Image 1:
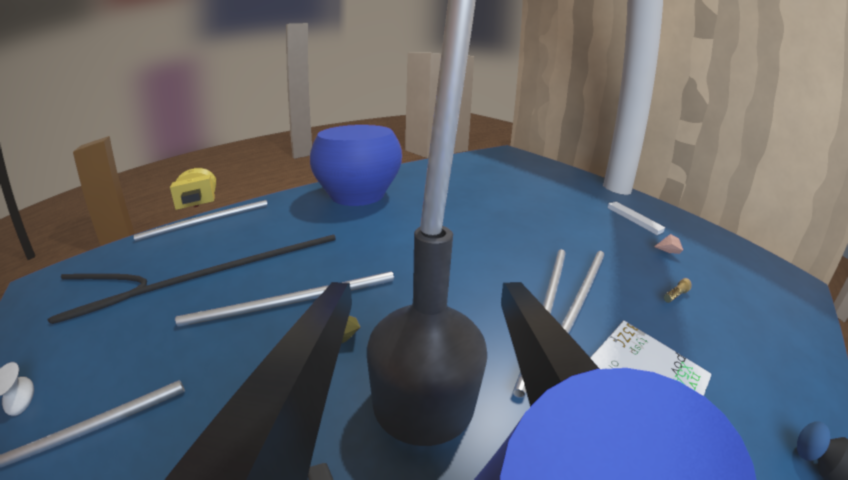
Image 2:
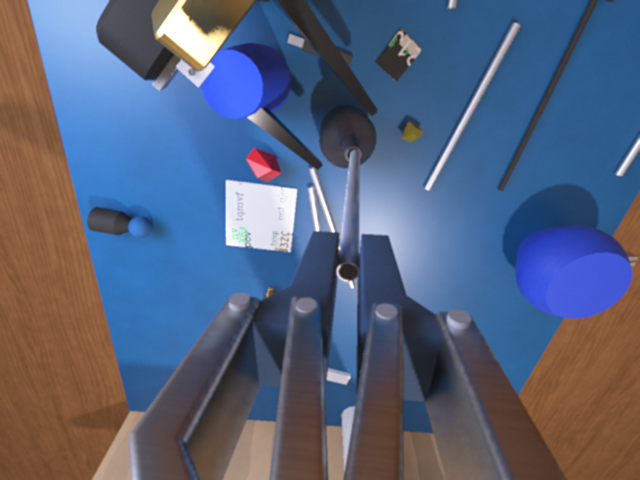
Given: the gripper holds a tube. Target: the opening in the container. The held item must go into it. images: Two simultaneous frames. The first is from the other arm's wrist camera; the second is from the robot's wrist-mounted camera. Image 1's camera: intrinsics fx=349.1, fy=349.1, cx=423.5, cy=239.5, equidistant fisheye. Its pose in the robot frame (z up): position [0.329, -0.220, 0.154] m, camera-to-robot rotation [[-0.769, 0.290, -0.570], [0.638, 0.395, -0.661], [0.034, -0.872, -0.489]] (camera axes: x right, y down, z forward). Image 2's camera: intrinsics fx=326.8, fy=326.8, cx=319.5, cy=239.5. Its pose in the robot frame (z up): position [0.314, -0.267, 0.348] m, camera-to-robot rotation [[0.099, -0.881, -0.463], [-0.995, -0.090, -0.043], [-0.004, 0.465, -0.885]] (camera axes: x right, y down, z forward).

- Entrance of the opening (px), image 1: (433, 232)
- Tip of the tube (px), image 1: (430, 228)
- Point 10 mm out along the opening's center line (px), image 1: (435, 205)
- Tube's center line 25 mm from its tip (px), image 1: (440, 159)
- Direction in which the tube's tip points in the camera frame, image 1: [-0.11, 0.83, 0.55]
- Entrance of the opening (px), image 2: (353, 154)
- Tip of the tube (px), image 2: (355, 154)
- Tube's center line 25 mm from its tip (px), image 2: (354, 163)
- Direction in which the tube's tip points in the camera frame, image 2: [0.11, -0.46, 0.88]
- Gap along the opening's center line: 1.0 mm
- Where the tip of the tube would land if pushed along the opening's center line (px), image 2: (354, 154)
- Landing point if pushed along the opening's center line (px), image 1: (430, 231)

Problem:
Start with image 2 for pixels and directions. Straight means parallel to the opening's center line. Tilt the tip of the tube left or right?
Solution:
Left

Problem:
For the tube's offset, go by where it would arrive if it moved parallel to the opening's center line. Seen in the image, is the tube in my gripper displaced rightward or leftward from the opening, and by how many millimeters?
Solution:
Rightward, 1.2 mm

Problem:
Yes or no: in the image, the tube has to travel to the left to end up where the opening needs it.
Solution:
Yes

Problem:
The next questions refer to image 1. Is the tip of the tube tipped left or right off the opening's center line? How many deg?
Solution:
4° left

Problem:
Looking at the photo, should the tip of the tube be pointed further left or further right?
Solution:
It should be pointed further right.

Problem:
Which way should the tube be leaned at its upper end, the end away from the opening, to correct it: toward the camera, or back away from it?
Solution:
Back away from it

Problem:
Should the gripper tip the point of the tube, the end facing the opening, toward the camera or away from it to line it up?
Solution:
Toward the camera
